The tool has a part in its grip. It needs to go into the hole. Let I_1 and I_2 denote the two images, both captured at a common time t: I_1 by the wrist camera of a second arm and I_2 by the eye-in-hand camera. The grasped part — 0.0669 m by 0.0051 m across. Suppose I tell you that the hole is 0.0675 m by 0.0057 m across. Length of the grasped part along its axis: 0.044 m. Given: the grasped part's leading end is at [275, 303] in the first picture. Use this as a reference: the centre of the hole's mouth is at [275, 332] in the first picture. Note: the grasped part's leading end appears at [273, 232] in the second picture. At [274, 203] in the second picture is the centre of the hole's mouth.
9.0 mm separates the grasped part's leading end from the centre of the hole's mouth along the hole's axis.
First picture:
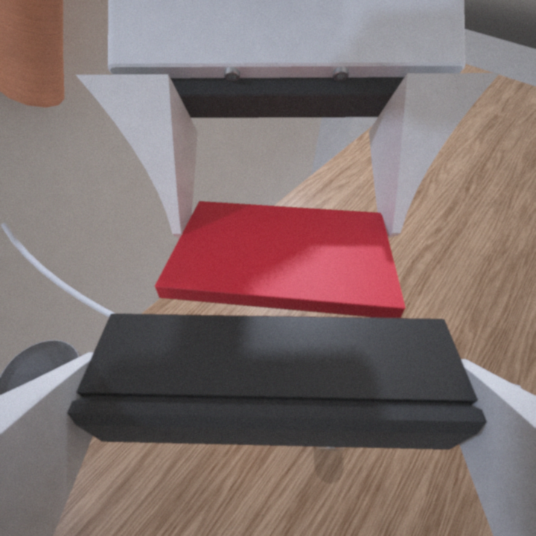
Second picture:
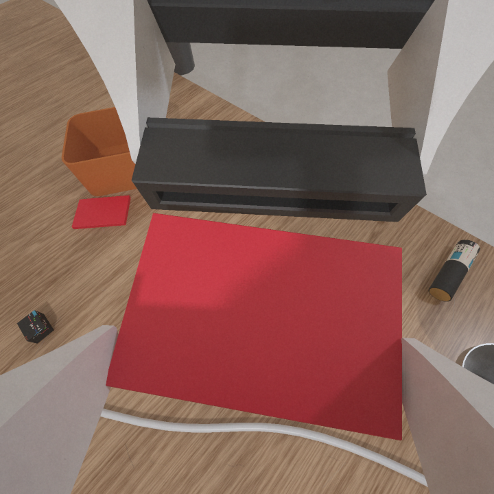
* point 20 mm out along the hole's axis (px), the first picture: [276, 272]
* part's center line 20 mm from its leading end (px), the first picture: [282, 254]
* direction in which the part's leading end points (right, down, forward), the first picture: [-0.11, 0.69, -0.71]
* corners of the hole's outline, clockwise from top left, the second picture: [154, 192], [398, 204], [389, 214], [160, 202]
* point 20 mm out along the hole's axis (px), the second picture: [271, 270]
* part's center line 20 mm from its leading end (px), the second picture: [262, 305]
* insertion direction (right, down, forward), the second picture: [0.07, -0.93, 0.36]
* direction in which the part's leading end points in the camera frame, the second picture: [0.16, -0.94, 0.29]
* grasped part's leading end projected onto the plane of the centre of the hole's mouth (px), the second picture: [274, 204]
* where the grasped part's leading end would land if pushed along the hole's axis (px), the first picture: [275, 332]
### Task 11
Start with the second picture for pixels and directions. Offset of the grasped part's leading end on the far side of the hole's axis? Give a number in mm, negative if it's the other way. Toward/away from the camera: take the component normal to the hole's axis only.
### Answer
0.3
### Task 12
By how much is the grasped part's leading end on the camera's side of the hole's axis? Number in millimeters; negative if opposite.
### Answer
-0.3
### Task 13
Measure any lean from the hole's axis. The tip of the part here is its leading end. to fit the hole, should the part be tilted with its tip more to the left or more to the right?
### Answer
left
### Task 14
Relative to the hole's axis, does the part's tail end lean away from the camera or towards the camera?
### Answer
away
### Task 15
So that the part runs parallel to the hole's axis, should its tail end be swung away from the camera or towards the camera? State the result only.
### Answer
towards
